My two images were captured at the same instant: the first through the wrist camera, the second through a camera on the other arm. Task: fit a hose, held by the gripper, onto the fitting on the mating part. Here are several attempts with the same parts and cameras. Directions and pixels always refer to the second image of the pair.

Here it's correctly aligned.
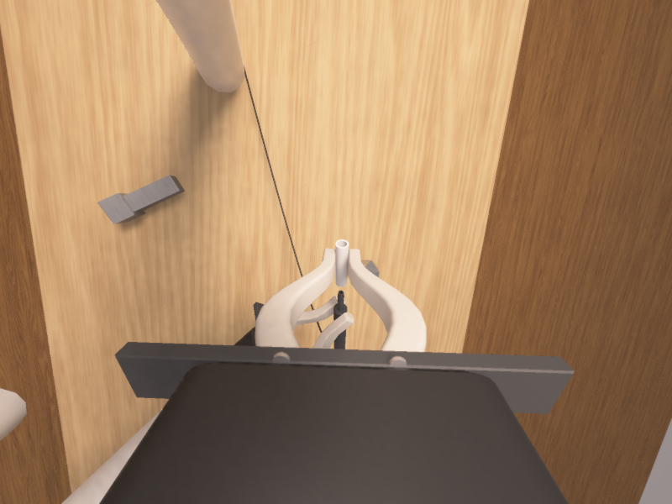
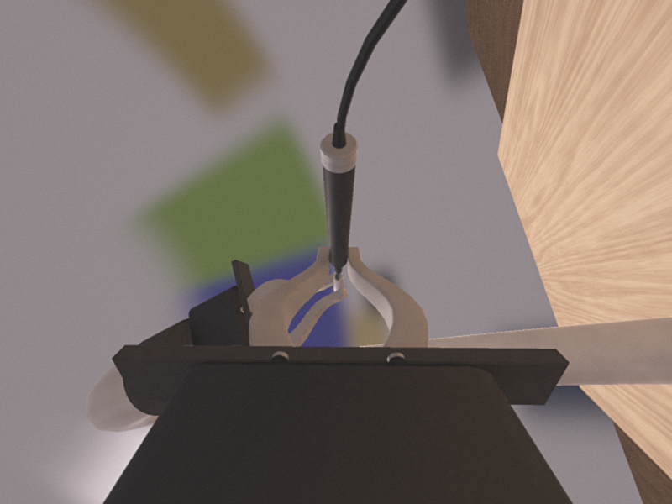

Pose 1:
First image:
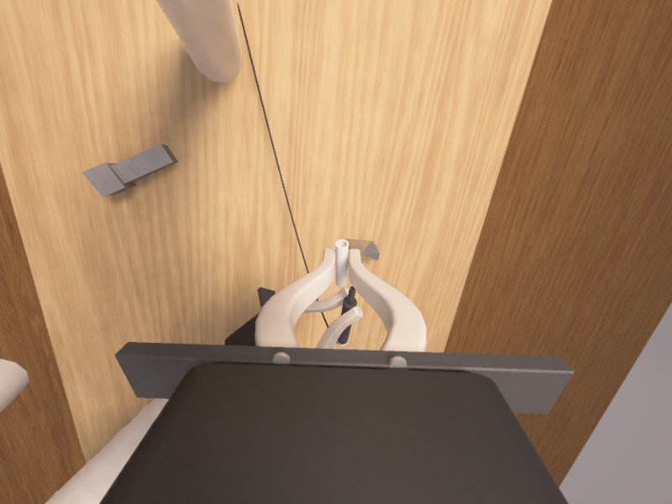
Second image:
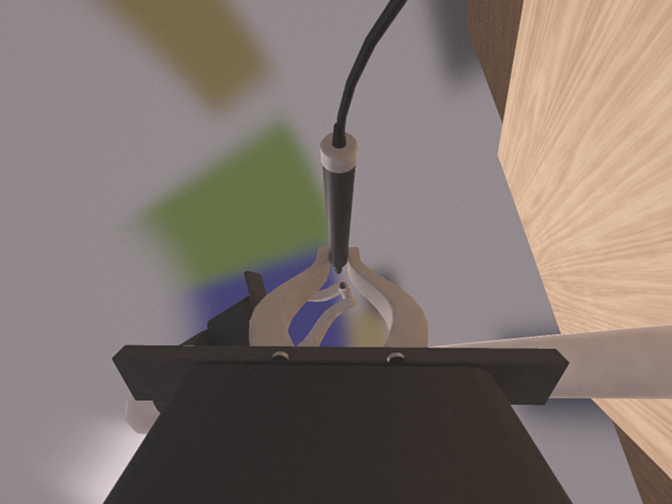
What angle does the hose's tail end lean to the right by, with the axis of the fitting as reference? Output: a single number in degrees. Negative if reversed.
+8

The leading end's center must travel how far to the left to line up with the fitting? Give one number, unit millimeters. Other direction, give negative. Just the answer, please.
+4
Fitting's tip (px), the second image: (338, 271)

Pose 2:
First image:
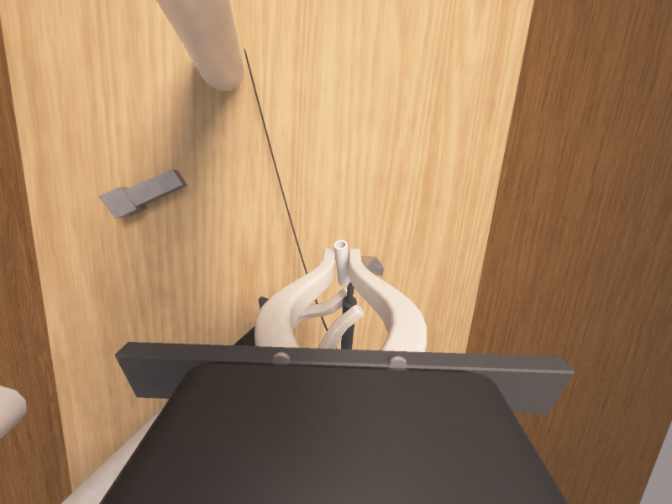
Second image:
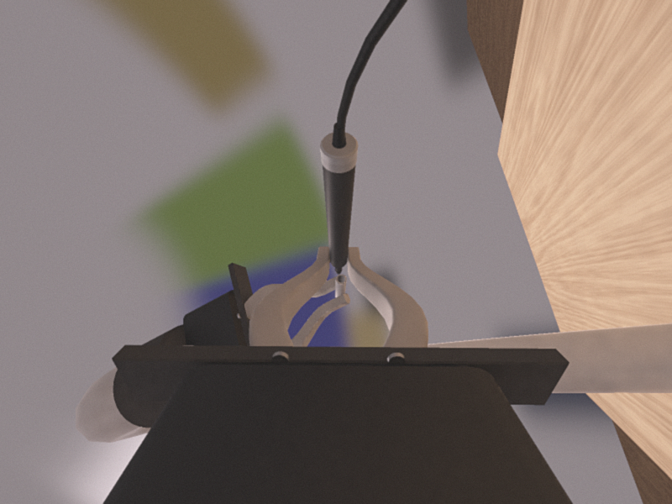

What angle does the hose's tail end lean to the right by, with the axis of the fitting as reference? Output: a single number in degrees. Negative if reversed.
-1

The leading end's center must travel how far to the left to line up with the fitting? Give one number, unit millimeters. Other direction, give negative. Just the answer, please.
+2
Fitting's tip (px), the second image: (338, 271)

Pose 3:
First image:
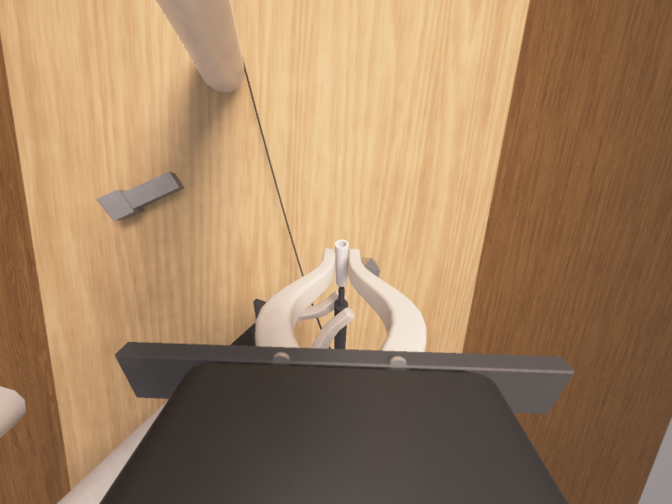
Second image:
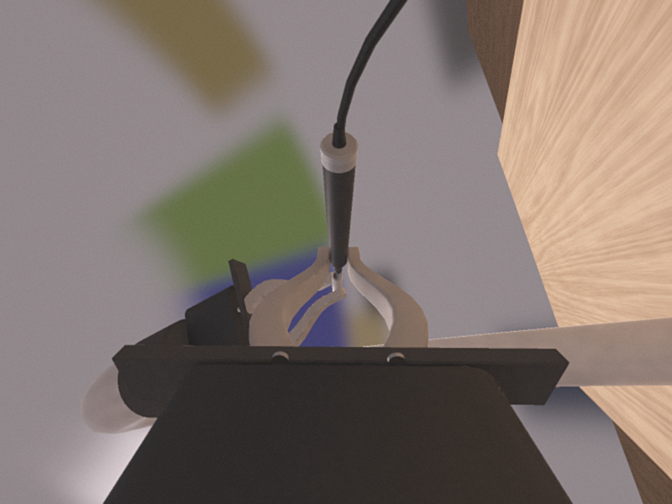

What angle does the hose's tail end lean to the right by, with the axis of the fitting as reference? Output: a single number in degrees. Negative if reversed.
0

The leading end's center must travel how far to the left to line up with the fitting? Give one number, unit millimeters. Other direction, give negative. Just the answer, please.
-1
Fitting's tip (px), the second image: (338, 271)
